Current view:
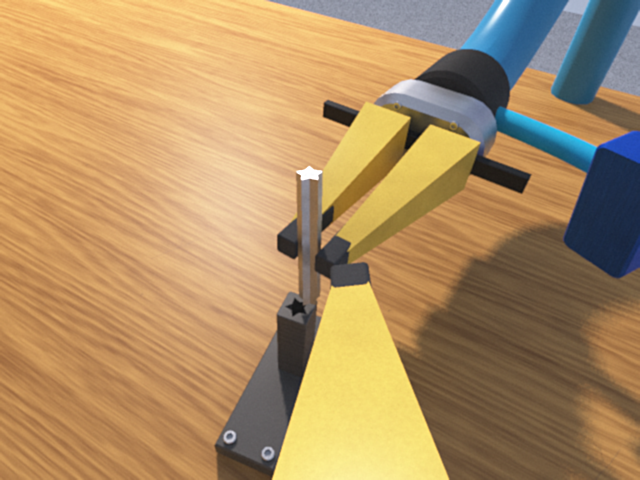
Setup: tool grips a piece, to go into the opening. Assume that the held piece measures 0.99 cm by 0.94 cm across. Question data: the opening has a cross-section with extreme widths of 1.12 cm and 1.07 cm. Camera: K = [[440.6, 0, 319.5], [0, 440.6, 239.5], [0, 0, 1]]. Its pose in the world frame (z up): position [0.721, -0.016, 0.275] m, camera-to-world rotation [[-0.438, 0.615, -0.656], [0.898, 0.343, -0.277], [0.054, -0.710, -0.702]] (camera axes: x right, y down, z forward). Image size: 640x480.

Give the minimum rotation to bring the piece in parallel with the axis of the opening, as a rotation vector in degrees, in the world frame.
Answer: [-5, 4, 0]
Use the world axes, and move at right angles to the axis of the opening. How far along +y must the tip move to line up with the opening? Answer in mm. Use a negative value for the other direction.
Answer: -4.5
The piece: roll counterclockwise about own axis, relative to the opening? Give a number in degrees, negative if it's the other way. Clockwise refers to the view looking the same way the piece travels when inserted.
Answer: -13
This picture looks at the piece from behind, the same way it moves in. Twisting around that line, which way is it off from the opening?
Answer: Clockwise.
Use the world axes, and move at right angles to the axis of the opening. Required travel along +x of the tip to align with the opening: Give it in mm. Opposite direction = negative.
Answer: 3.3
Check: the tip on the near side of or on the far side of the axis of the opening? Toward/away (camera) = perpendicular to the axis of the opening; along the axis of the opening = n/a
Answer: far side
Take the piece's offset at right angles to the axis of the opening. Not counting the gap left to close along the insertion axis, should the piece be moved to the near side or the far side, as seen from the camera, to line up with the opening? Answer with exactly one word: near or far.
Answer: near
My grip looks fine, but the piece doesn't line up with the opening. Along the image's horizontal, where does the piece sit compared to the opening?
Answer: To the right of it.
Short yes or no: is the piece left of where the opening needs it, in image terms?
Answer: No
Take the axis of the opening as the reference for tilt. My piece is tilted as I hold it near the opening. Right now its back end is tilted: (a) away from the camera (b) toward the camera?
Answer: a
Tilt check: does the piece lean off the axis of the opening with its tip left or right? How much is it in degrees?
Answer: right, 2°
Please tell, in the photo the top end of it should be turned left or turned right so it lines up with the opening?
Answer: right
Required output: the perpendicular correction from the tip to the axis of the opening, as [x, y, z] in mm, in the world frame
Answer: [3.3, -4.5, 0.0]
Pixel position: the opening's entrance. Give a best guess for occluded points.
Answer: (297, 307)
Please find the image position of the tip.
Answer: (309, 298)
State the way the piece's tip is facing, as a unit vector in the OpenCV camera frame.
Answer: [-0.01, 0.78, 0.63]
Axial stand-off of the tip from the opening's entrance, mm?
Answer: 5.5 mm
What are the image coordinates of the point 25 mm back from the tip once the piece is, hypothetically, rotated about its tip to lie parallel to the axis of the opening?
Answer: (311, 262)
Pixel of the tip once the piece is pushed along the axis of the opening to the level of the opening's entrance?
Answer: (309, 306)
